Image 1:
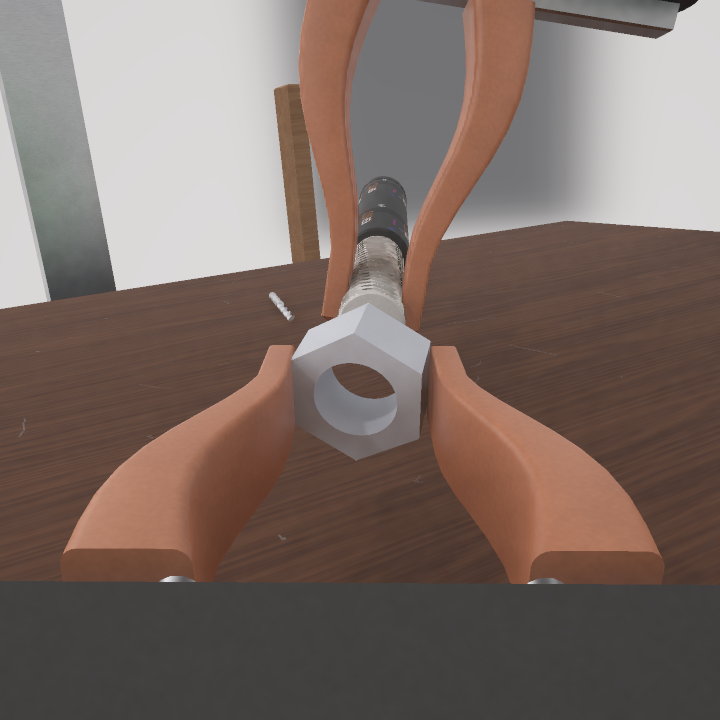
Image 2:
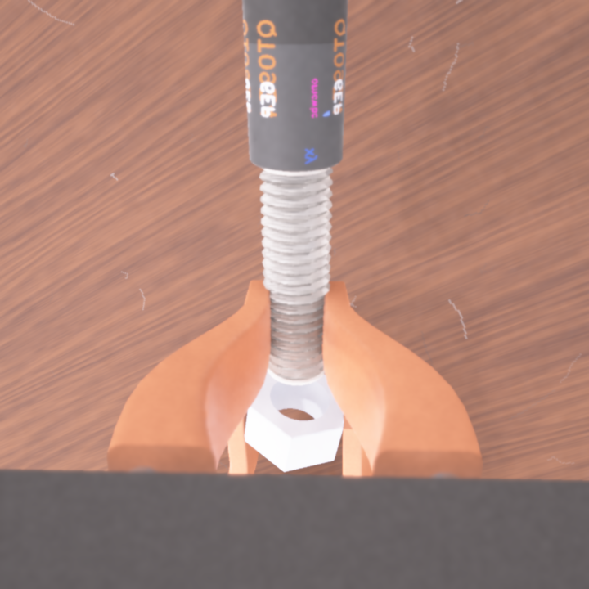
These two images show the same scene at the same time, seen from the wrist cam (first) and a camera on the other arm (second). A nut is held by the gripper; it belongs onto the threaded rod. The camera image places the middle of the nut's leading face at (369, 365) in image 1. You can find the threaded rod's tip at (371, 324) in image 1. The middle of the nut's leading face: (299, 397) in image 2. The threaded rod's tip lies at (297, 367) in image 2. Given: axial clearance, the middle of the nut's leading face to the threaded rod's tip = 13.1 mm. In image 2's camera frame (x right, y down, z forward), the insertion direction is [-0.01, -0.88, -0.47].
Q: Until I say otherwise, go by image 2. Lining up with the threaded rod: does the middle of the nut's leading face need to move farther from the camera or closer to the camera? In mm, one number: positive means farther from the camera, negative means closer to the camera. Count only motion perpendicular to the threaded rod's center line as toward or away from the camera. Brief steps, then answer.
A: Image 2: leading end at (299, 397), threaded rod at (297, 367)
Image 1: leading end at (369, 365), threaded rod at (371, 324)
Let g be the gap along the axis, d the offset away from image 2's camera, and s the offset to the right in image 2
s ≈ 0.7 mm
In image 2 it looks 8.2 mm out along the axis: 0.81 g - 0.58 d = 8.2
In image 1 it looks 8.7 mm out along the axis: 0.36 g + 0.93 d + 0.07 s = 8.7
Solving: g = 13.1 mm, d = 4.2 mm
Answer: -4.2

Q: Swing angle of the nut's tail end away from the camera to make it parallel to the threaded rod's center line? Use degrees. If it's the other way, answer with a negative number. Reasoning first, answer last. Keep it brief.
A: Leading end at (299, 397)
10 mm back along its center line: (294, 421)
If it were straight, that would be at (300, 425)
The difference has a component of 3.1 px farther from the camera
At about 2.36 px/mm, that's 3.1 / 2.36 = 1.3 mm
Its tail end leans asin(1.3 / 10) = 7° that way, so its leading end points closer to the camera
Answer: -7

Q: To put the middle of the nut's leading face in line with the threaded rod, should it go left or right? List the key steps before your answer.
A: Leading end at (299, 397), threaded rod at (297, 367)
Gap along the axis ≈ 13.1 mm
Pushed straight on, it lands at (299, 358)
Its miss has a component of 2.7 px right
Scale that way ≈ 3.81 px/mm
Offset = 2.7 / 3.81 = 0.7 mm
Answer: Left

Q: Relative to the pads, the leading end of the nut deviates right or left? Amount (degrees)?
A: Right, 12°
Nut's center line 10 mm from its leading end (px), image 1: (359, 390)
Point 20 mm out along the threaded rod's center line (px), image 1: (367, 359)
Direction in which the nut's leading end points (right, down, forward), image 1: [0.21, -0.49, 0.84]
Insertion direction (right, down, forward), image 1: [0.05, -0.40, 0.91]
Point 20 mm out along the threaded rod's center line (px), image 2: (297, 427)
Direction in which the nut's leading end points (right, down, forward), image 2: [0.14, -0.80, -0.58]
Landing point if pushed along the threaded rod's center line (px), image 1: (371, 342)
